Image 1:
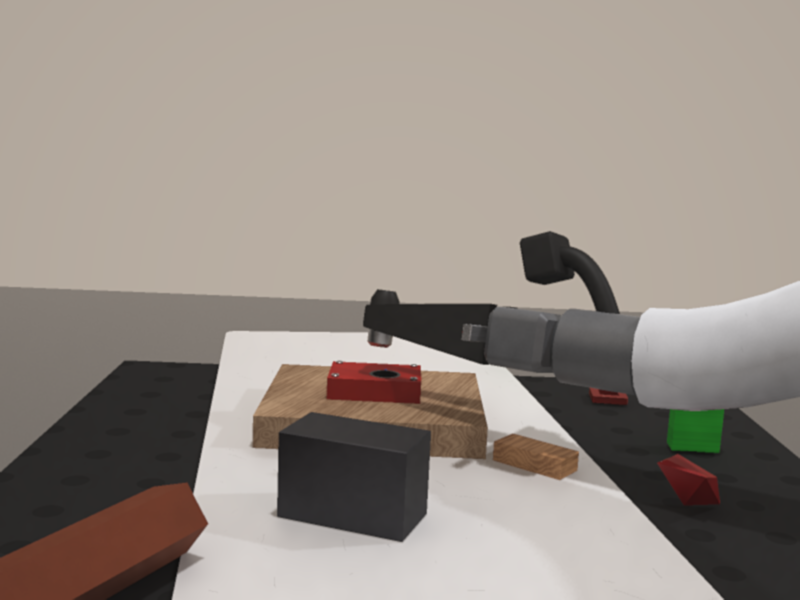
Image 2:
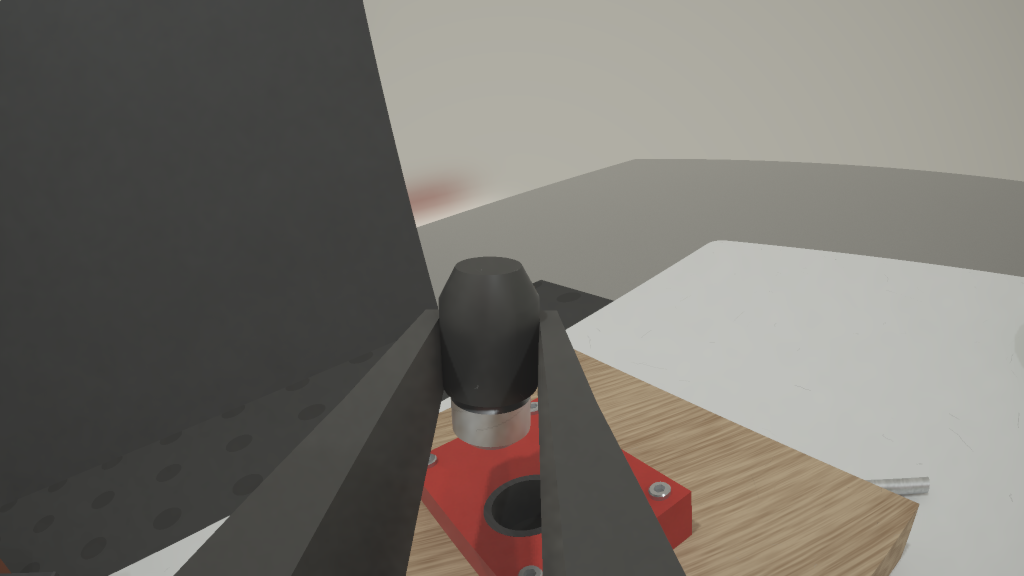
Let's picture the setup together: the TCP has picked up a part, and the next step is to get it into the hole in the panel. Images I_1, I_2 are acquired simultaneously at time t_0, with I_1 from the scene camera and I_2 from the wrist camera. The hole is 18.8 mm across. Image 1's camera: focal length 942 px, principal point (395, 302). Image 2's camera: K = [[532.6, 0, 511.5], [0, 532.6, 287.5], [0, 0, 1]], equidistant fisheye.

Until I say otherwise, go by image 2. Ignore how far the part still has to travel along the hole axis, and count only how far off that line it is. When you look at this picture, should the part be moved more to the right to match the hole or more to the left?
right

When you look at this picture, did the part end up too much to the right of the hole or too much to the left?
left

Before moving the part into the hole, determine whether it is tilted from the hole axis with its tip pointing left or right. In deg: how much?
12 deg left

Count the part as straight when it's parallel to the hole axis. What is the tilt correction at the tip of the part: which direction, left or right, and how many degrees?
Right, 12°

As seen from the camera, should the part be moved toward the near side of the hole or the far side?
near

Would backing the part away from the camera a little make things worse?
Yes
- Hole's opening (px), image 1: (385, 374)
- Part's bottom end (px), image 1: (378, 346)
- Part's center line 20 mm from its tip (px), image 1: (382, 319)
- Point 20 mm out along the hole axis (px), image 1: (386, 347)
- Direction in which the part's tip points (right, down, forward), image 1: [-0.14, 0.99, 0.00]
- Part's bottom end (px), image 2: (491, 434)
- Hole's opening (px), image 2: (527, 504)
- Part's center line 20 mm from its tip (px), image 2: (490, 359)
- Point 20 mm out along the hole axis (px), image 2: (511, 442)
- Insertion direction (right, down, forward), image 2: [0.21, 0.92, 0.33]
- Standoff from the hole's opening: 21 mm
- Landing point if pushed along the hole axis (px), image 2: (510, 498)
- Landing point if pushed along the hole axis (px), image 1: (377, 374)
